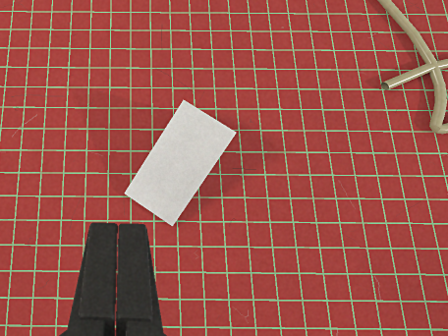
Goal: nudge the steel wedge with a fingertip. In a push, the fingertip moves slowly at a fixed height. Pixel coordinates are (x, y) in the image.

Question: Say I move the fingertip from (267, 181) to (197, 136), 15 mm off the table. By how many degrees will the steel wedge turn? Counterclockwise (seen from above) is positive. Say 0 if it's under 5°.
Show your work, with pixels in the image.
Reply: In the image, it goes mostly left.
The center of mass is at (183, 153).
The push's line passes above the center of mass.
Pushing left, above the center of mass, turns it counterclockwise.
Answer: 32
